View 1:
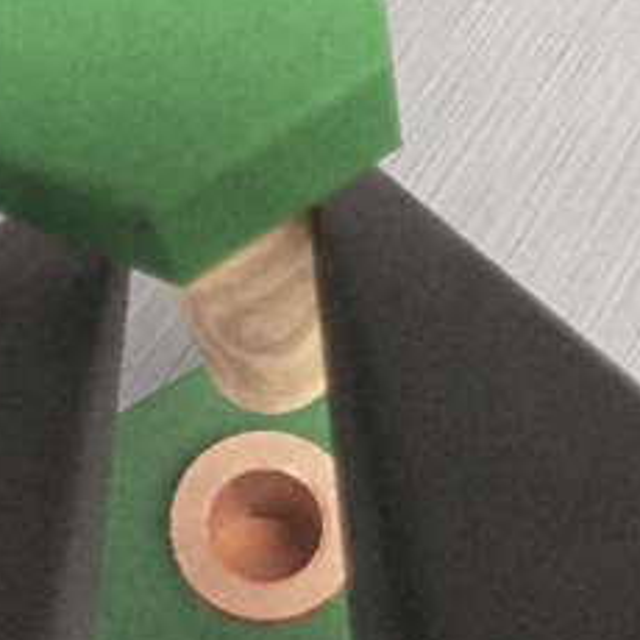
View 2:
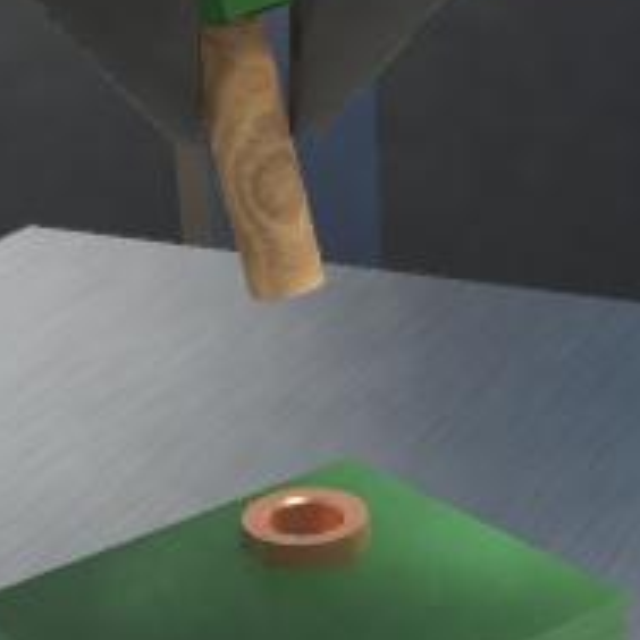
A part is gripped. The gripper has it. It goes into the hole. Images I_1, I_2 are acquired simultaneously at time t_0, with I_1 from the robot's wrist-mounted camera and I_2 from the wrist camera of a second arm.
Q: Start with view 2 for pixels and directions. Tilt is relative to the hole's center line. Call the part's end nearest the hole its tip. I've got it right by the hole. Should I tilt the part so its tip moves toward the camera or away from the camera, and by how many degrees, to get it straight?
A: Tip away from the camera, 3°
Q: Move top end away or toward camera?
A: toward
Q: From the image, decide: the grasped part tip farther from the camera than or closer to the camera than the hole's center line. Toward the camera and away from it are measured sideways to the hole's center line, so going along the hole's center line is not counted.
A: farther
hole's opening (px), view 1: (265, 522)
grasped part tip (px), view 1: (273, 348)
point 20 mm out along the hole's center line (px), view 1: (272, 461)
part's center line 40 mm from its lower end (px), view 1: (166, 38)
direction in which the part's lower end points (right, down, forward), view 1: [0.17, 0.47, 0.87]
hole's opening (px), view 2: (305, 515)
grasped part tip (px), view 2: (287, 286)
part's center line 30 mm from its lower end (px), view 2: (232, 64)
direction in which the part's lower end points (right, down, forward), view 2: [0.21, 0.89, 0.40]
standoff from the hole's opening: 31.8 mm
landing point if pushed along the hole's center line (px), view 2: (300, 499)
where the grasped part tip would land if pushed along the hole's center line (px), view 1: (263, 467)
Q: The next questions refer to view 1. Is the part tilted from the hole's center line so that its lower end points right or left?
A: right
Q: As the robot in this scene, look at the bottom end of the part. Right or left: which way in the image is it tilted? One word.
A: right
